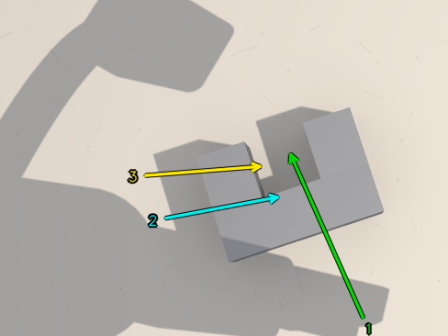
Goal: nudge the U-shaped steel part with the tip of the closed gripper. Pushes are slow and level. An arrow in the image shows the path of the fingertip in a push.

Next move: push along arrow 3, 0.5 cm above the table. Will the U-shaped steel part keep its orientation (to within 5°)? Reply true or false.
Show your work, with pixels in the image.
The push goes from [145, 175] to [259, 166].
In the image, it goes mostly right.
The center of mass is at [293, 192].
The push's line passes above the center of mass.
Pushing right, above the center of mass, turns it clockwise.
Answer: false
